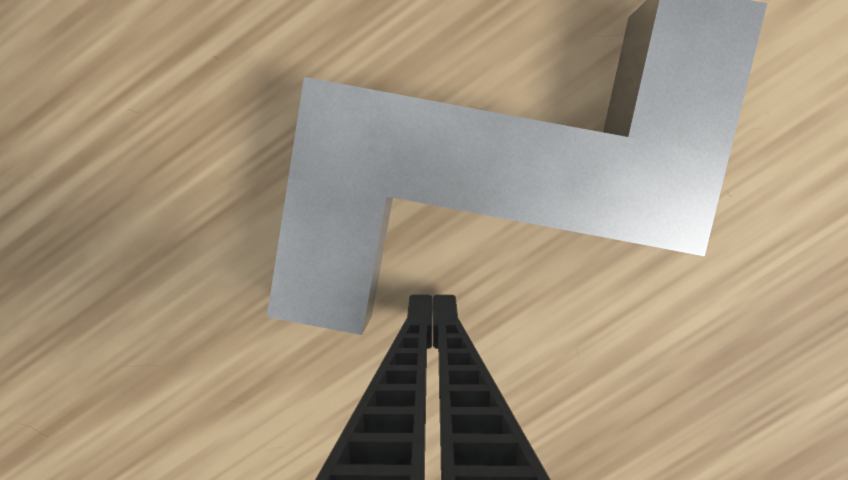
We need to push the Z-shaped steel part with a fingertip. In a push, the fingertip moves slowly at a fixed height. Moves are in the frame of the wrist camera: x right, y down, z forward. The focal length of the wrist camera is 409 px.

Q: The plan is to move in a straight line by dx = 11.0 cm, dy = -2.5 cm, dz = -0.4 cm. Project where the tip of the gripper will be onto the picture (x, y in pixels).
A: (760, 233)

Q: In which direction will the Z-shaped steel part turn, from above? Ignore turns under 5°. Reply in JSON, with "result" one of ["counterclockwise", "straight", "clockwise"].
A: {"result": "straight"}
